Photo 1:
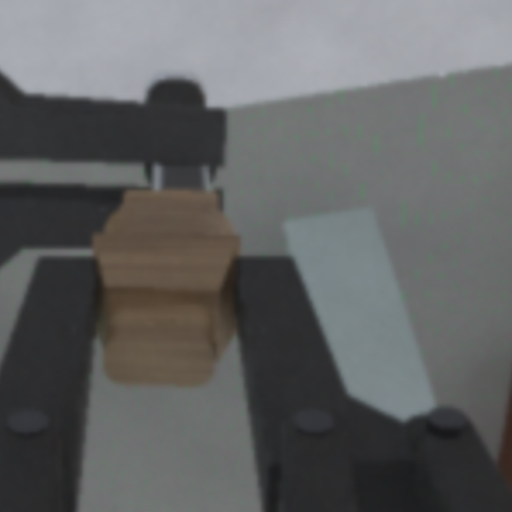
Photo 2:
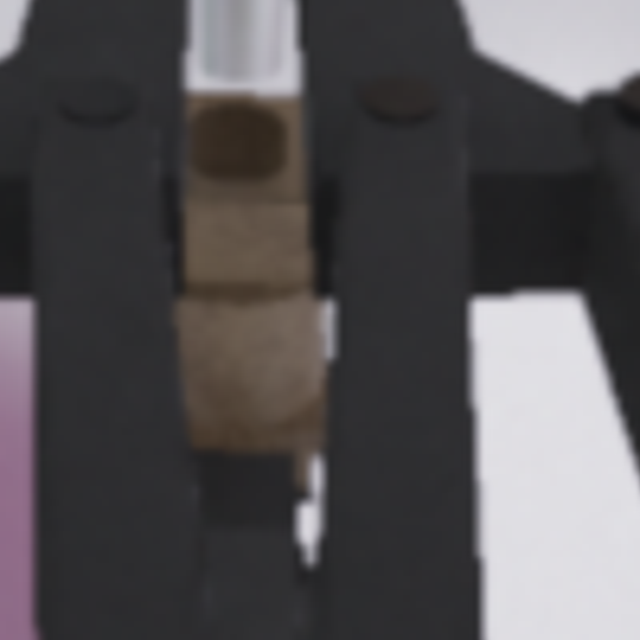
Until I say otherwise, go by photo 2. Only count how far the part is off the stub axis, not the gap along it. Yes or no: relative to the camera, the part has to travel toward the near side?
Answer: No

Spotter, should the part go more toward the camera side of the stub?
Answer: No

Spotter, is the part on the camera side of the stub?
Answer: Yes

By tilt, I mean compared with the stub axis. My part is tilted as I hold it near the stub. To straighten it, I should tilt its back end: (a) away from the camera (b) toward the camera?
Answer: a

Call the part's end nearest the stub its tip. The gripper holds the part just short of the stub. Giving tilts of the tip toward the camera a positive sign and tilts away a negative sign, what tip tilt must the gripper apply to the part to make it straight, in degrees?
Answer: +3°
